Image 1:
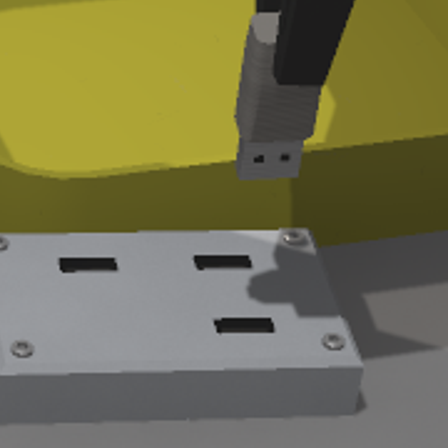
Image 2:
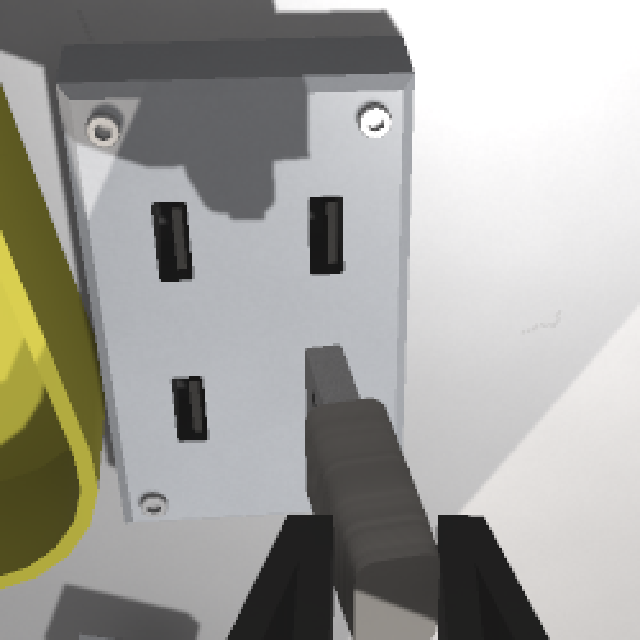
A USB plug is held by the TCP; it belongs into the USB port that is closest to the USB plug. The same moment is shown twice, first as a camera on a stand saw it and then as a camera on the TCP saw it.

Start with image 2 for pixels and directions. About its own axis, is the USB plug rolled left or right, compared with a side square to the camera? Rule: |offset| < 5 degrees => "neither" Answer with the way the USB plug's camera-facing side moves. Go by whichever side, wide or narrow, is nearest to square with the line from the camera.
Right
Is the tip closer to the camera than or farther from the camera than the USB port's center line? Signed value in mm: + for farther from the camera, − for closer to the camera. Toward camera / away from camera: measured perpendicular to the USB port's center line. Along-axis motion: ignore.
0
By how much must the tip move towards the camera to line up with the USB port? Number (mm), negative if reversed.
0
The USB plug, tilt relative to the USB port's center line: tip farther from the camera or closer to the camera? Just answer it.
Closer
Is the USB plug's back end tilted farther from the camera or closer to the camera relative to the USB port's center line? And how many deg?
Farther, 3.9 degrees
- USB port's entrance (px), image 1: [244, 325]
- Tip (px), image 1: [266, 171]
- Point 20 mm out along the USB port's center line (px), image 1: [258, 247]
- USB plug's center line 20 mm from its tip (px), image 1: [278, 95]
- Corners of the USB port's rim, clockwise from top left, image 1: [212, 318], [271, 317], [276, 332], [217, 333]
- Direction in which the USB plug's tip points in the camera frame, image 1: [-0.01, 0.69, 0.72]
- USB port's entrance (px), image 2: [326, 236]
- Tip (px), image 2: [322, 384]
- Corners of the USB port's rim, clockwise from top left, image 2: [307, 196], [343, 195], [343, 273], [309, 275]
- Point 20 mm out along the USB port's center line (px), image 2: [337, 311]
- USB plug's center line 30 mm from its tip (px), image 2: [380, 556]
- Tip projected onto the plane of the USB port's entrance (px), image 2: [304, 237]
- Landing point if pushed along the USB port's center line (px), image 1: [240, 316]
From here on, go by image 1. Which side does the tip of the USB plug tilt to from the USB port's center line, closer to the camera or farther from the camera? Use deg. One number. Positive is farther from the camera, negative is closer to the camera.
8.3
